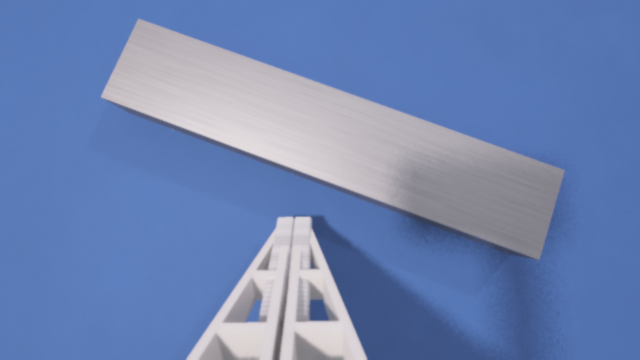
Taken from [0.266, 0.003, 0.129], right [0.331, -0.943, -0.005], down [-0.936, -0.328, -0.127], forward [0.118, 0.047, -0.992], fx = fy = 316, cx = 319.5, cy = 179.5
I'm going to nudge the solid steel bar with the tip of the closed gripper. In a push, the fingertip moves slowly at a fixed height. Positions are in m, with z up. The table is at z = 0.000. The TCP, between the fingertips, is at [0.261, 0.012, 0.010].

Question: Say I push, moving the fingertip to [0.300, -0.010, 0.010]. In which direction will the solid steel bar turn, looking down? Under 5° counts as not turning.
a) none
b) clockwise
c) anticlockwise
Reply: c

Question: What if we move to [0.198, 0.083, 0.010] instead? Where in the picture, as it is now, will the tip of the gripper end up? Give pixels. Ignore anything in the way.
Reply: [48, 325]

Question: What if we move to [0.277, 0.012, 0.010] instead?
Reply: [309, 184]
